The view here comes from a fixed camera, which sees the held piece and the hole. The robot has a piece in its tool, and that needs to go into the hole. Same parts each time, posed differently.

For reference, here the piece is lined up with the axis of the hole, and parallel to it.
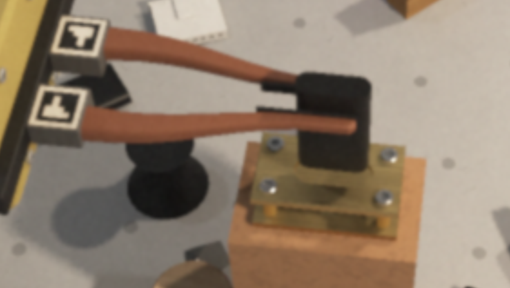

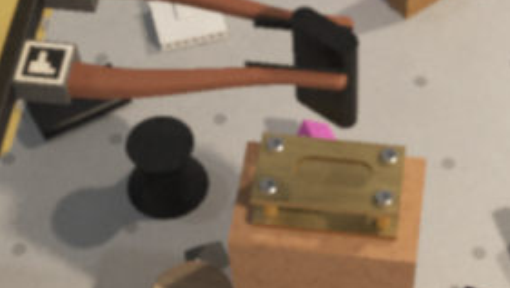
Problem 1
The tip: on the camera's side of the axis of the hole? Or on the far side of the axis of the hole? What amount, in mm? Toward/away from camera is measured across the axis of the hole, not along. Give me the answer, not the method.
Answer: 13.2 mm to the far side

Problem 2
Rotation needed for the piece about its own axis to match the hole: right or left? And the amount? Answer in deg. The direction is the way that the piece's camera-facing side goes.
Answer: 30.2 deg right

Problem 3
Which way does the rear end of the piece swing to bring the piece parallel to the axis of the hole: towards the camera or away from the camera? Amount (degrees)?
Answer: 1.7 deg away
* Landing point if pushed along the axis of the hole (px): (326, 140)
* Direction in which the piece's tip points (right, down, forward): [-0.03, 0.54, 0.84]

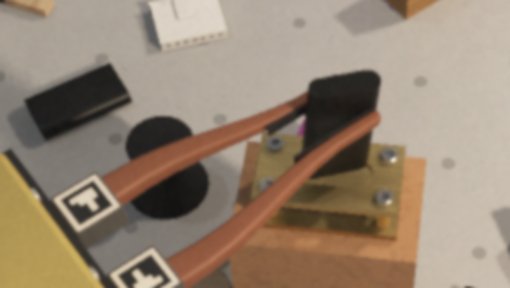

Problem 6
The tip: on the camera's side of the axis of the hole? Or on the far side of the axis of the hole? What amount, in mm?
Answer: 2.0 mm to the far side

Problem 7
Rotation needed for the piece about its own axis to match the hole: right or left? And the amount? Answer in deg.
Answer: 24.7 deg left

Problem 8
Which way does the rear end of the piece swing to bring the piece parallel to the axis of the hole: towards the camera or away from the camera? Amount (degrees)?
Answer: 4.0 deg towards
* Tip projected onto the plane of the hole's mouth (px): (334, 167)
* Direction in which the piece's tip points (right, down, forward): [-0.11, 0.62, 0.77]

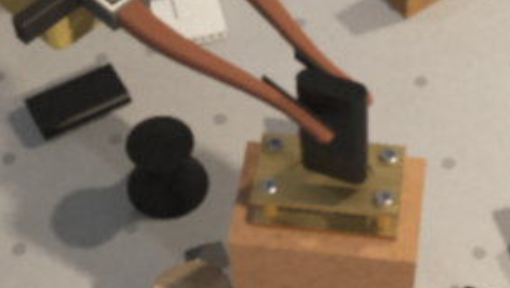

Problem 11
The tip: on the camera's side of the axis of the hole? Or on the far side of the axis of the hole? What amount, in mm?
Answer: 0.3 mm to the camera's side

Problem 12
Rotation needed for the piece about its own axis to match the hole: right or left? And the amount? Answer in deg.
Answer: 16.0 deg right

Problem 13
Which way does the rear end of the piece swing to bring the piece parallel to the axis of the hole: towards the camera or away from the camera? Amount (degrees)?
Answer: 5.1 deg towards
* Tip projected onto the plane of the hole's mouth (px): (334, 172)
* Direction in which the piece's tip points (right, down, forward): [-0.01, 0.64, 0.77]

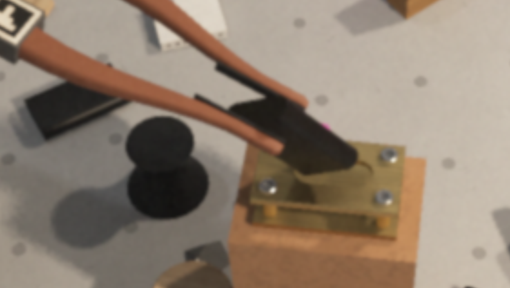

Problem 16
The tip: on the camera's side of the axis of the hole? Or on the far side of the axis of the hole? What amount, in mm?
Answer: 0.1 mm to the camera's side

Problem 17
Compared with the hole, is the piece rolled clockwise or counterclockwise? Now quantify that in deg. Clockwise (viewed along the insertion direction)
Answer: 1.9 deg clockwise

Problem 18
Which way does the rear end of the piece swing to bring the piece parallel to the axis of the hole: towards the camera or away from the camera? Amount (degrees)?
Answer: 7.4 deg away
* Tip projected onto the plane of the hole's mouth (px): (328, 172)
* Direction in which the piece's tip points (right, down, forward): [0.50, 0.38, 0.78]

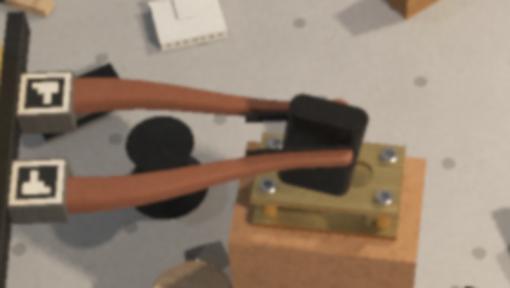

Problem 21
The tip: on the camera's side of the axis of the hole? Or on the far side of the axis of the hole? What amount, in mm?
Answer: 14.6 mm to the camera's side

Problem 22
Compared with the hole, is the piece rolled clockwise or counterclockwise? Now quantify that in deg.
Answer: 4.7 deg clockwise

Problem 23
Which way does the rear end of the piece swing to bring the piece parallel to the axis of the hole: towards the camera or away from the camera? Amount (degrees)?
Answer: 4.6 deg away
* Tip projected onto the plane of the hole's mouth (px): (314, 207)
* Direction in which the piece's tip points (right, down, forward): [-0.16, 0.50, 0.85]

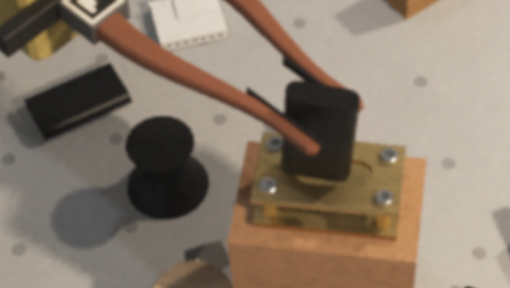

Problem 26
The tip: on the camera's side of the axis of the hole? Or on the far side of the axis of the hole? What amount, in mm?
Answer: 1.0 mm to the far side

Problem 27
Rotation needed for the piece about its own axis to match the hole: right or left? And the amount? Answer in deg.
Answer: 2.3 deg right

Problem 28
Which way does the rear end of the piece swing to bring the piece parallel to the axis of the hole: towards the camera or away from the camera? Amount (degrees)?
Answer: 0.6 deg away
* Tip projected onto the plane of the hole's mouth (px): (315, 169)
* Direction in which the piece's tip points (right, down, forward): [-0.10, 0.56, 0.82]

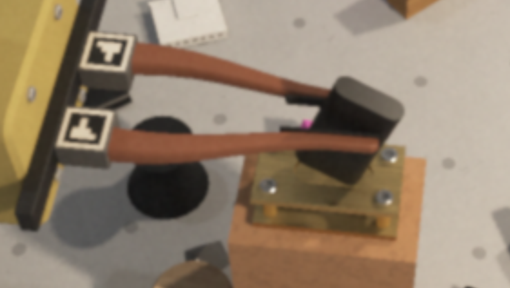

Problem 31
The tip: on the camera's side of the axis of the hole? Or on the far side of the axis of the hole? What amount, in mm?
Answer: 0.2 mm to the far side

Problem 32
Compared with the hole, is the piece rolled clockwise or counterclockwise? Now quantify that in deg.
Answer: 11.4 deg clockwise

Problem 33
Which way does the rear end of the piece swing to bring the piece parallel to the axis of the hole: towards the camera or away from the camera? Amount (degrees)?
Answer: 2.1 deg away
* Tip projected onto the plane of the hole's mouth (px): (327, 171)
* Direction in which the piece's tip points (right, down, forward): [-0.35, 0.51, 0.78]
